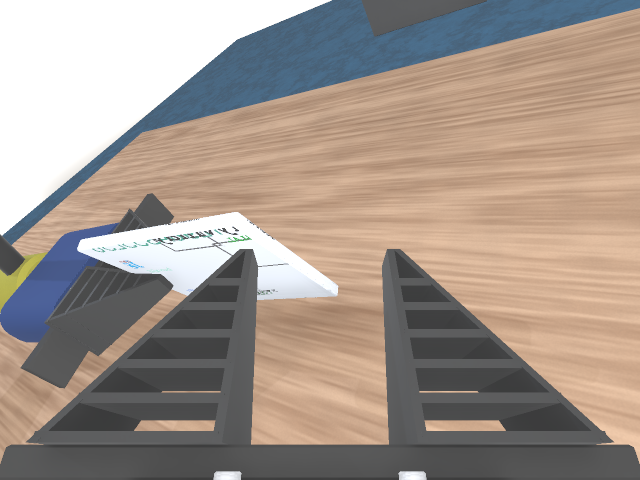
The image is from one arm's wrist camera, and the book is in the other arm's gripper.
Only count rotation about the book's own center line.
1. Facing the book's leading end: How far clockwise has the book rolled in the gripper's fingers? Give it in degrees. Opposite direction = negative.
-17.0
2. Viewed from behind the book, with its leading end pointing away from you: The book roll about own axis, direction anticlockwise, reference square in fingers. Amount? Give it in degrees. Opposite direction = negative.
-17.0
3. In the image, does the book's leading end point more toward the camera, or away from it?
Toward
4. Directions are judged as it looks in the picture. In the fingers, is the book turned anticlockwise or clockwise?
Anticlockwise
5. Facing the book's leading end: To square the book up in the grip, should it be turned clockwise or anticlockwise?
Clockwise
